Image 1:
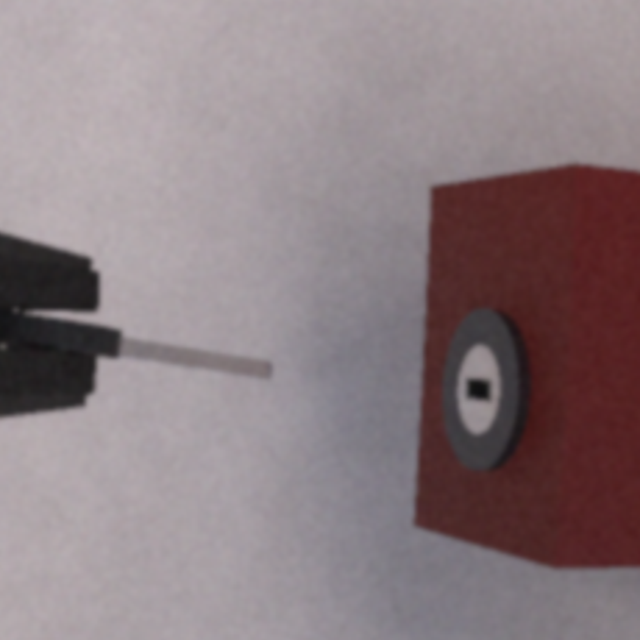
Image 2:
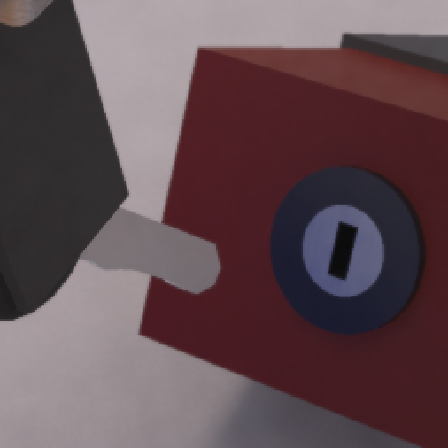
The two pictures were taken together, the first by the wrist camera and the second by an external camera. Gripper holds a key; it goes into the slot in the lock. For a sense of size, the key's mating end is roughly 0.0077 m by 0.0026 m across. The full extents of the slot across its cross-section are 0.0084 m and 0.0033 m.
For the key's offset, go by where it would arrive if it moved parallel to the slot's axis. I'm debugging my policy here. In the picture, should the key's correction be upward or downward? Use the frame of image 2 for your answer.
Downward
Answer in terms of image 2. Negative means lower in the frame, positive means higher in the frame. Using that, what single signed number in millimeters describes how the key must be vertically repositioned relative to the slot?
-1 mm
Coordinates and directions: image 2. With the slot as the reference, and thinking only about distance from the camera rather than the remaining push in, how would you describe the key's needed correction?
Closer to the camera
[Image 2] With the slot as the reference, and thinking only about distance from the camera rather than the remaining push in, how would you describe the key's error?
Further from the camera than the target
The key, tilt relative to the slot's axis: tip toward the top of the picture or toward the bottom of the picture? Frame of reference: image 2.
down
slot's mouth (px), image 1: x=478, y=389
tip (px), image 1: x=267, y=371
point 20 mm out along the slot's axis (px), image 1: x=360, y=384
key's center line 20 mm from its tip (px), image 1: x=153, y=352
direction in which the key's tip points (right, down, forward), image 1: [0.83, 0.11, 0.55]
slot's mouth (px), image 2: x=342, y=250
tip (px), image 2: x=209, y=273
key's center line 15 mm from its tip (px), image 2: x=144, y=250
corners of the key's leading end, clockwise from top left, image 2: x=205, y=262, x=220, y=268, x=214, y=284, x=199, y=279
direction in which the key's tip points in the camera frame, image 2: [0.49, 0.22, 0.84]
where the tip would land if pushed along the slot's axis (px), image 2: x=334, y=247
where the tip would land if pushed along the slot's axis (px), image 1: x=479, y=380
